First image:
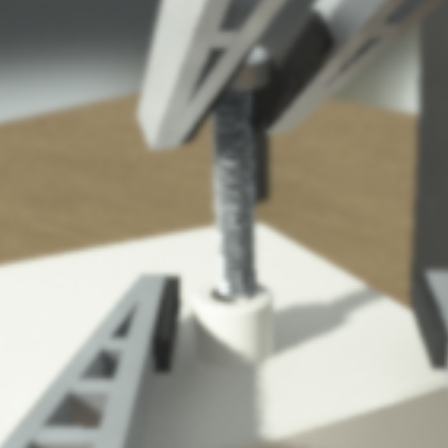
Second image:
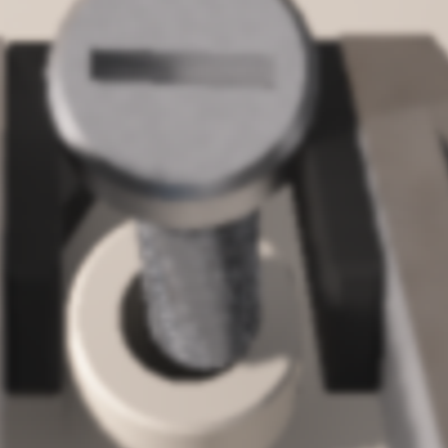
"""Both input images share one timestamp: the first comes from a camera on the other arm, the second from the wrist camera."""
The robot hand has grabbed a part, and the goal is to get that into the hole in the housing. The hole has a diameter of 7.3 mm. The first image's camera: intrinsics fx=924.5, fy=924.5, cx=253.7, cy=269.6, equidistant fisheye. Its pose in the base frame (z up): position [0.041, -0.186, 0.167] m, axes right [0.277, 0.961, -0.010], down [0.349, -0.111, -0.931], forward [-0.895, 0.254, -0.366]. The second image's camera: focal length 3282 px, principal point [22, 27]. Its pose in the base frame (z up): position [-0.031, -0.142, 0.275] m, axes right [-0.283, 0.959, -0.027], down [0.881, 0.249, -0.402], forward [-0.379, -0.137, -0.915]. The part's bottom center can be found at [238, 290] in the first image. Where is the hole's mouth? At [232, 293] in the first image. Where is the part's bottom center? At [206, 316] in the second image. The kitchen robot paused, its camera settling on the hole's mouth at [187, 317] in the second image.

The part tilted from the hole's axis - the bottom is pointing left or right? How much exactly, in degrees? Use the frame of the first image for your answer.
right, 1 degree
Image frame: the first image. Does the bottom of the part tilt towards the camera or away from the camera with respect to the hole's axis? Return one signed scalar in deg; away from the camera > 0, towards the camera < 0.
4
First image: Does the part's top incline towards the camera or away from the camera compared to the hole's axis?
towards
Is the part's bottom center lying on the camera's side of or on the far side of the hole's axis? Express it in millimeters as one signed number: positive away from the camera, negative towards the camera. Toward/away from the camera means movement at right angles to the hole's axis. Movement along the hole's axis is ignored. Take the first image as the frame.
0
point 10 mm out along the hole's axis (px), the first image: [231, 232]
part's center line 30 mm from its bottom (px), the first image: [230, 99]
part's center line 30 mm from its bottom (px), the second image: [187, 123]
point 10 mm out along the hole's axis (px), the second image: [191, 252]
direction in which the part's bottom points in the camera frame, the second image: [0.08, 0.36, 0.93]
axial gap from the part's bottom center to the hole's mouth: 0 mm
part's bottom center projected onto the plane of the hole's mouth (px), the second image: [206, 318]
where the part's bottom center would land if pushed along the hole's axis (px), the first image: [238, 292]
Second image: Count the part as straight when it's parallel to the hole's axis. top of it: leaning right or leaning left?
left
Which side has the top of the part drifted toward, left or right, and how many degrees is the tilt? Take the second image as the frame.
Left, 3°
